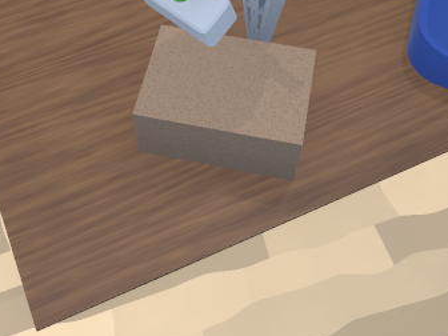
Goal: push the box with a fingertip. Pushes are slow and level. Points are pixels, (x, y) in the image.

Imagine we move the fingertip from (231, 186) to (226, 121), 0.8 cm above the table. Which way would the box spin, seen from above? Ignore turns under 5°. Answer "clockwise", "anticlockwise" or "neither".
neither
